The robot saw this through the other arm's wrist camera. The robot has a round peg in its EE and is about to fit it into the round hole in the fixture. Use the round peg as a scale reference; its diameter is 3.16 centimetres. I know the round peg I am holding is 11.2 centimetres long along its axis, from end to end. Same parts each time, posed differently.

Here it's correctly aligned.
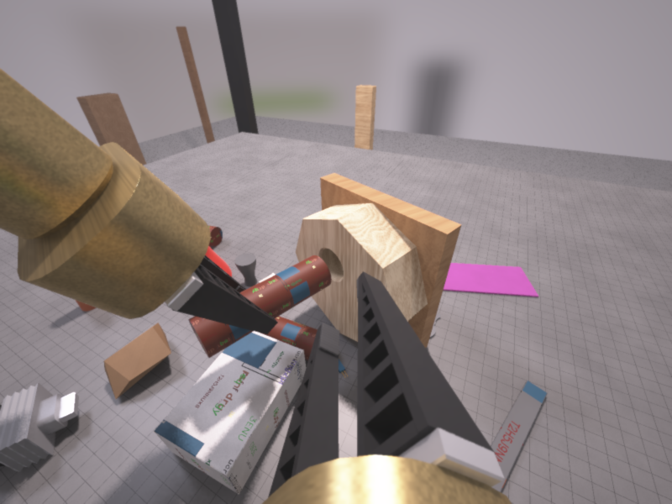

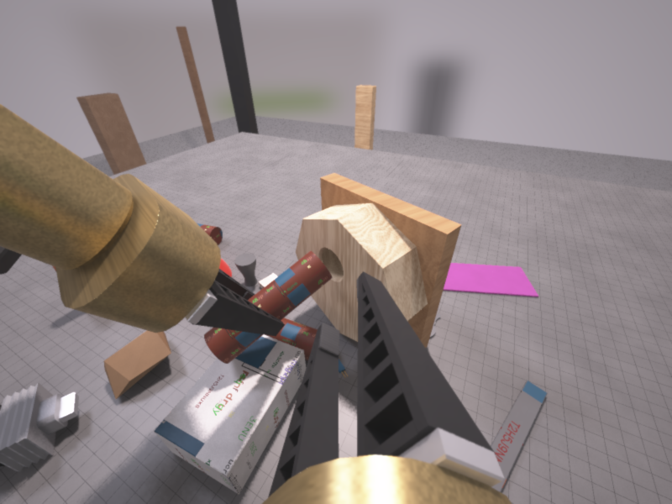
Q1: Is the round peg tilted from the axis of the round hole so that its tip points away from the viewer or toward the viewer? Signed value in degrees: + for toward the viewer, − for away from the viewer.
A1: 21.1

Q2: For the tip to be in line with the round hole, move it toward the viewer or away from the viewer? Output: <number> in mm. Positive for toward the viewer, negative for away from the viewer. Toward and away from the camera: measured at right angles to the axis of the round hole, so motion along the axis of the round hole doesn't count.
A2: -5.4

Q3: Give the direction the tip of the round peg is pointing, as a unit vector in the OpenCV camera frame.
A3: [0.77, -0.62, 0.19]

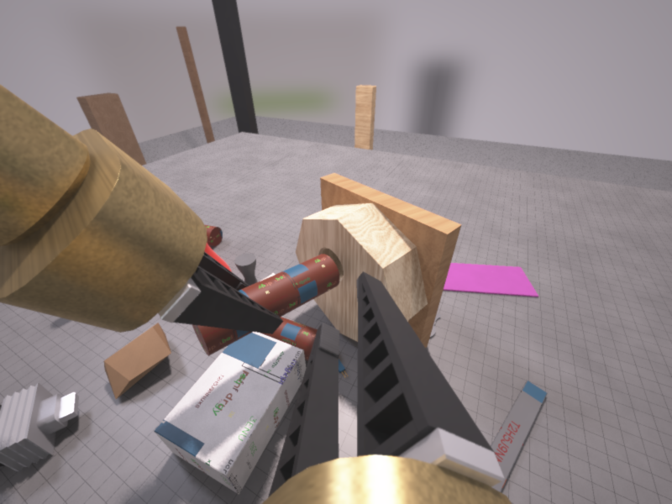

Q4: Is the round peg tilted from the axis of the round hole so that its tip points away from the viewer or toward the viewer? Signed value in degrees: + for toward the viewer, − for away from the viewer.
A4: -2.7

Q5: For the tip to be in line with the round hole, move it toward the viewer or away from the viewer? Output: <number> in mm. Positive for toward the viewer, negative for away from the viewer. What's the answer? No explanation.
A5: -12.7

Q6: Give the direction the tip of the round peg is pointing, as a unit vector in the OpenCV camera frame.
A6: [0.75, -0.34, 0.56]

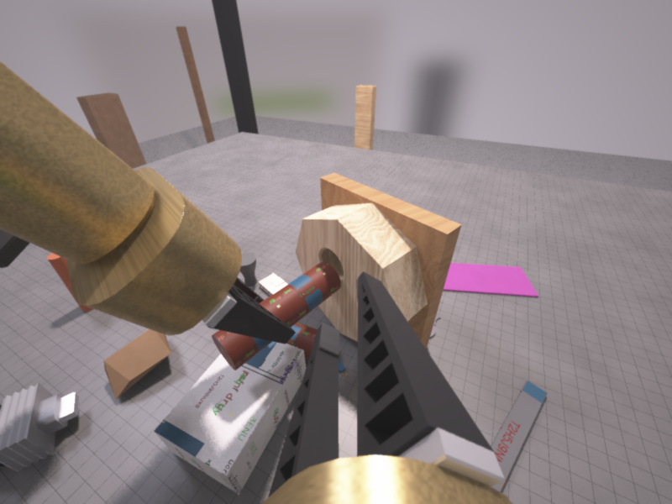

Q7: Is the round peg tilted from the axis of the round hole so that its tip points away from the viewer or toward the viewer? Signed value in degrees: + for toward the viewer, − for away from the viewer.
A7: -2.4

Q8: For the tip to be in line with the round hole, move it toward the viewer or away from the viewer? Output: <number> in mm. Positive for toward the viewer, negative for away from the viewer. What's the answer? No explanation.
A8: 8.7

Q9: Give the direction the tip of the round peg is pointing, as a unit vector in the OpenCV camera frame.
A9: [0.69, -0.46, 0.56]

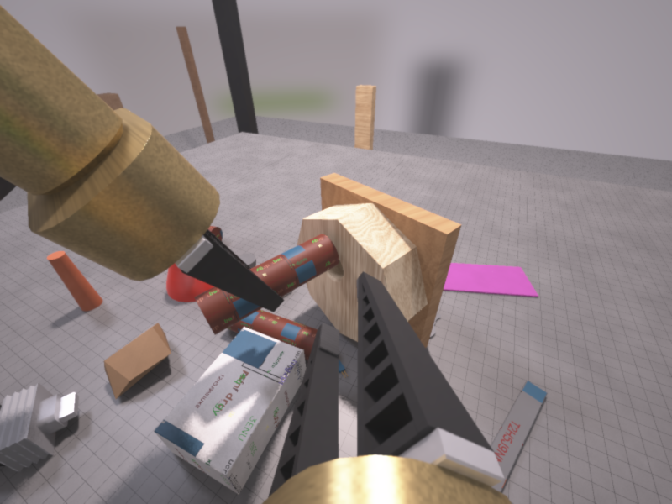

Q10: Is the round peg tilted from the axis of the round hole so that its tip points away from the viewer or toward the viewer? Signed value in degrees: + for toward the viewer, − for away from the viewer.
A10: 5.9

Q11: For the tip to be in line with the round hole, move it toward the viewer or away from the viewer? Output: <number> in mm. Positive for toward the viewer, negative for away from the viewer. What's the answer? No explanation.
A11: -14.3

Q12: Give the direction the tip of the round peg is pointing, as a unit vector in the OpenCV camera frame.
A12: [0.79, -0.43, 0.44]

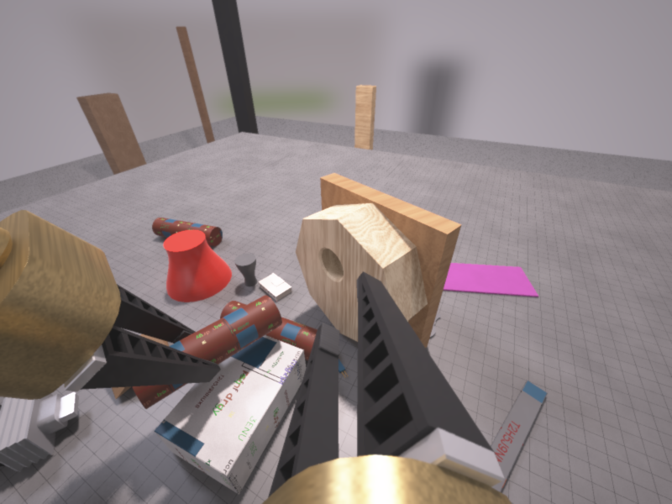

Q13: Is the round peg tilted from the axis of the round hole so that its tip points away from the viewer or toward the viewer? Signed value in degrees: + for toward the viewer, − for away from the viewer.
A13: -2.7

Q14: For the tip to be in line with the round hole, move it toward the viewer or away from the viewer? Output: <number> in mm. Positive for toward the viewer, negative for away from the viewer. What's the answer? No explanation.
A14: 31.5

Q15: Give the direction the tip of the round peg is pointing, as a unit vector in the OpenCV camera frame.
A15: [0.73, -0.38, 0.56]

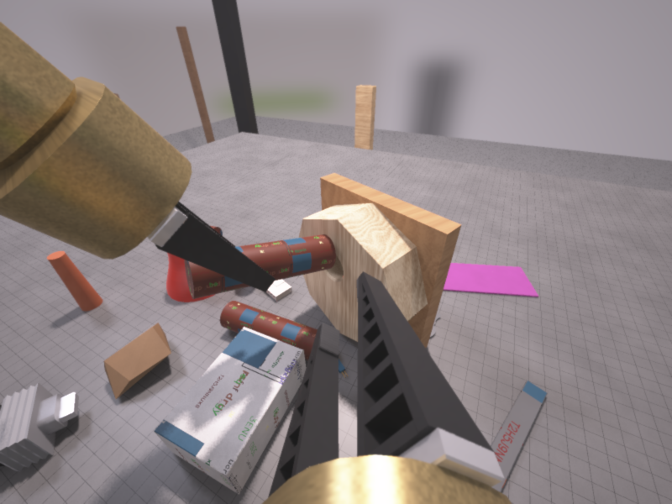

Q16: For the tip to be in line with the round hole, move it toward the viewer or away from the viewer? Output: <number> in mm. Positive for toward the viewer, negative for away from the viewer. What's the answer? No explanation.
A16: -11.7

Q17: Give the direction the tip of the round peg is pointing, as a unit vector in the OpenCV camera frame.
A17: [0.82, -0.15, 0.55]

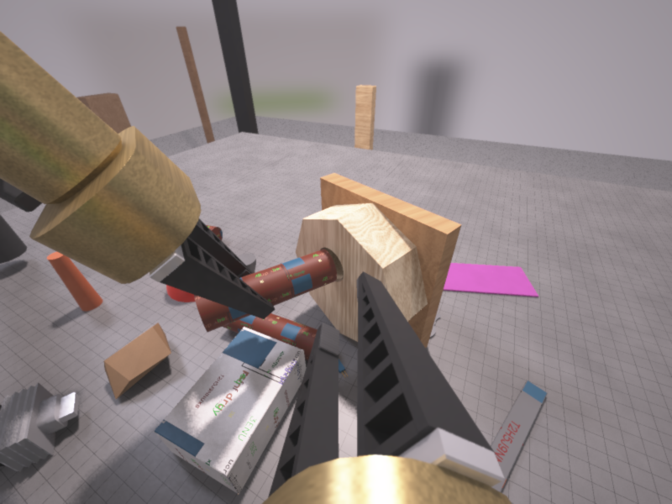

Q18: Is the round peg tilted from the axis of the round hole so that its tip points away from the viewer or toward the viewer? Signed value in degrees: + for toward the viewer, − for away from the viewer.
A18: 8.8

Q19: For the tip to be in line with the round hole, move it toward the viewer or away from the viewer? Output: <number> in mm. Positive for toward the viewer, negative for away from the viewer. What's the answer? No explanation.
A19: -4.4

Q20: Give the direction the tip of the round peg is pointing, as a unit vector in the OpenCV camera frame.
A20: [0.87, -0.31, 0.38]
